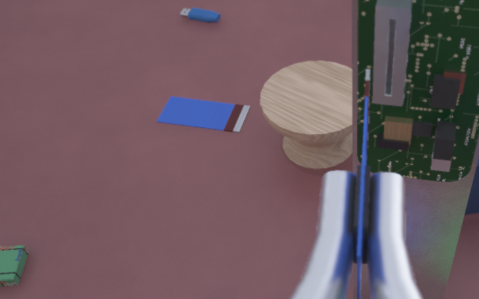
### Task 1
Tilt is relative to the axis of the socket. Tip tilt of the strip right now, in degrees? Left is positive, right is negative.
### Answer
+6°
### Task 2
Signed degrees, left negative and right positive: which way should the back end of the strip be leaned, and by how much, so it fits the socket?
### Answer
-6°
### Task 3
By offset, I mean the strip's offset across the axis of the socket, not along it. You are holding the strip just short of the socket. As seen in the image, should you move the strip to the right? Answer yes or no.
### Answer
Yes
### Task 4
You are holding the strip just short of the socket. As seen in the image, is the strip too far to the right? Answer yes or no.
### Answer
No
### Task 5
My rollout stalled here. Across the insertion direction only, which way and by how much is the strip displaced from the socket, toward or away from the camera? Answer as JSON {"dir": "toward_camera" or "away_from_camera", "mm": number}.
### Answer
{"dir": "away_from_camera", "mm": 3.6}
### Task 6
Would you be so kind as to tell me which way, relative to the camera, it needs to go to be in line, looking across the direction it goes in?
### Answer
Toward the camera
